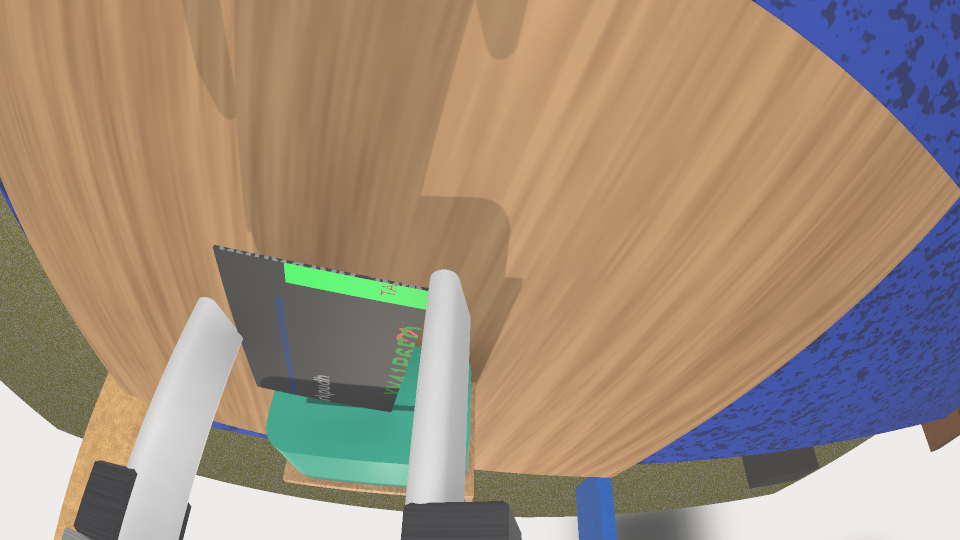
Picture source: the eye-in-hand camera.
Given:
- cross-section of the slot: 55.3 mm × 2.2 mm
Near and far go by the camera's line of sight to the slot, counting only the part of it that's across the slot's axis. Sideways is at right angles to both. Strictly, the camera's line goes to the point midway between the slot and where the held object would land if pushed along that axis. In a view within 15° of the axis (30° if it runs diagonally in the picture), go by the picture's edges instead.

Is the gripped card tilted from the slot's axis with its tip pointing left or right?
Left
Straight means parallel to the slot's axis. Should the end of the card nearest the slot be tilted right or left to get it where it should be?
right
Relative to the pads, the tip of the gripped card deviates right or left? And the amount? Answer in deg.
Left, 26 degrees
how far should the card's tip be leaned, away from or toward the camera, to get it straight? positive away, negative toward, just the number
-11°
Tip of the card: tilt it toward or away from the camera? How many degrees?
Toward, 11°
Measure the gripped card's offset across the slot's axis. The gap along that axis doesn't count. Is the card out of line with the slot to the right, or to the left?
left
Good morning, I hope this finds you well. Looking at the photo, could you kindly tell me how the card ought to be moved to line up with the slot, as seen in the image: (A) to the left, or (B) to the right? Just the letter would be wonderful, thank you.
B
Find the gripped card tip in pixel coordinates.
(323, 399)
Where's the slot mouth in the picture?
(370, 405)
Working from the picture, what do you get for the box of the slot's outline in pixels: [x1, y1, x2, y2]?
[306, 397, 439, 411]
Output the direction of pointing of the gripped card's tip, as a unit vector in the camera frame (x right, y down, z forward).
[-0.28, 0.59, 0.76]
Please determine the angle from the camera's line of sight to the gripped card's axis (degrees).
20 degrees
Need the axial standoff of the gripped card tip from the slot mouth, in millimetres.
8.3 mm
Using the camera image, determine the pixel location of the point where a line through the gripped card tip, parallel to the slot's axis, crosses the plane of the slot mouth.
(328, 408)
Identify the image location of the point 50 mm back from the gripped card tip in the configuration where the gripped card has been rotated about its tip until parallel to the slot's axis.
(284, 325)
